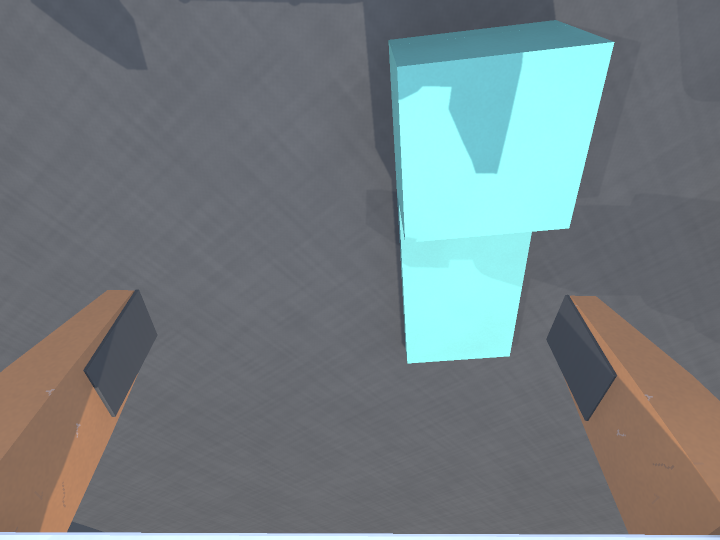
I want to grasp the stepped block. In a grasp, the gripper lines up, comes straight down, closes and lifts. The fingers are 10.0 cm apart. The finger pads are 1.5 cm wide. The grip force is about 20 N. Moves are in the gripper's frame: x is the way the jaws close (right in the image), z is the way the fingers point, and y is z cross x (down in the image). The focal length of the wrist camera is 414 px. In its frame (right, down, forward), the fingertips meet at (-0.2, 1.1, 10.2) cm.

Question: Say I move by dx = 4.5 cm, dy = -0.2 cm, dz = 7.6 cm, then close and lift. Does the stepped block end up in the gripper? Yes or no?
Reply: Yes

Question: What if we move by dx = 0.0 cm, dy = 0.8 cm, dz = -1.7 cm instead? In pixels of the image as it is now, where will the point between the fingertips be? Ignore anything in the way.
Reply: (352, 392)

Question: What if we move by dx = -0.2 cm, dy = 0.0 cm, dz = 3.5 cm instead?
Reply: (346, 236)
